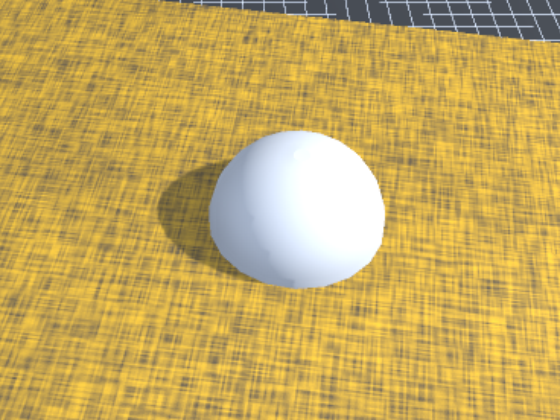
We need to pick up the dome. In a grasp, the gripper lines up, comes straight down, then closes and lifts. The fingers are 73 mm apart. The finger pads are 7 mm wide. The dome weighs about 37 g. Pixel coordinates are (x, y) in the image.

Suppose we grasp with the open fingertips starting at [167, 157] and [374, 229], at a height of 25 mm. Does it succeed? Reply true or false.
false
